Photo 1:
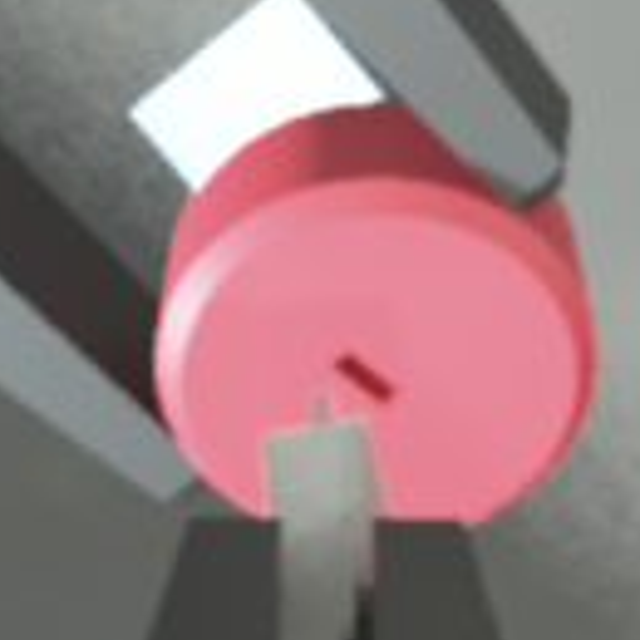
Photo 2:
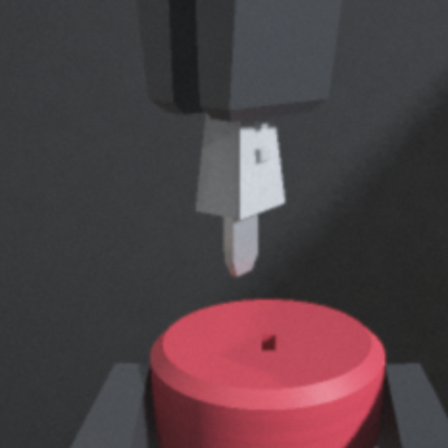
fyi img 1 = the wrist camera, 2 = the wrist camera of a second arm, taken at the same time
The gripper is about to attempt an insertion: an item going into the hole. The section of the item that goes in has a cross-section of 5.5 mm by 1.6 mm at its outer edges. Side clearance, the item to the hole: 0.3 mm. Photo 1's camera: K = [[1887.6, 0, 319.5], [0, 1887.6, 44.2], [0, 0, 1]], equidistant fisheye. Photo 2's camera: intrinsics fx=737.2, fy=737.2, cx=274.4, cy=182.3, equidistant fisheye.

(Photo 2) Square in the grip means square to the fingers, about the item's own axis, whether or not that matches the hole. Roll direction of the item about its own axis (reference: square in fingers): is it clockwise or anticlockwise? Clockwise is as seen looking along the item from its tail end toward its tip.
Anticlockwise

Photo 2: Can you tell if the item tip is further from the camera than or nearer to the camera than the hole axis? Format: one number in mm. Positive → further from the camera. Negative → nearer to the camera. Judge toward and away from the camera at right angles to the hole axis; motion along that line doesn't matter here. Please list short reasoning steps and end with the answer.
Photo 2: tip at (241,272), hole at (268,342)
Photo 1: tip at (330,404), hole at (366,379)
Let g be the gap along the axis, d the offset away from photo 2's camera, and s the offset to the right in photo 2
s ≈ -3.7 mm
In photo 2 it looks 9.6 mm out along the axis: 0.9 g + 0.43 d + 0.01 s = 9.6
In photo 1 it looks -2.6 mm across the axis (right is positive): 0.72 d - 0.69 s = -2.6
Solving: g = 14.1 mm, d = -7.2 mm
Answer: -7.2

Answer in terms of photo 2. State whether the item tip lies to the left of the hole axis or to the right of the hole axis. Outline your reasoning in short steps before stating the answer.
Tip at (241,272), hole at (268,342)
Gap along the axis ≈ 14.1 mm
Pushed straight in, it lands at (243,364)
Its miss has a component of 25.4 px to the left
Scale that way ≈ 6.77 px/mm
Offset = 25.4 / 6.77 = 3.8 mm
Answer: Left

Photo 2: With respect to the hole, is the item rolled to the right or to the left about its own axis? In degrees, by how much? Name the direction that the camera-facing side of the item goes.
33 degrees left

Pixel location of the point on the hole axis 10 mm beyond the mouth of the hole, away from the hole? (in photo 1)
(367,453)

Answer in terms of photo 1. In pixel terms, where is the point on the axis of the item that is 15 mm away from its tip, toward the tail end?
(328,536)

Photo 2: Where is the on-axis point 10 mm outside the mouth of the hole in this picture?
(268,281)

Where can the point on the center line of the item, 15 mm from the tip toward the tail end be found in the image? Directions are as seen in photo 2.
(240,164)

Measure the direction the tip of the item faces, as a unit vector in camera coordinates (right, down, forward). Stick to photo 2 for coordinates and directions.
[0.00, 0.97, 0.22]

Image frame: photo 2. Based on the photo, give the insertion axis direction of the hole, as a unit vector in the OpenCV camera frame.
[0.00, 0.97, 0.23]

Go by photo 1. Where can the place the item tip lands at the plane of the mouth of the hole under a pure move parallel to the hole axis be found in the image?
(331,300)
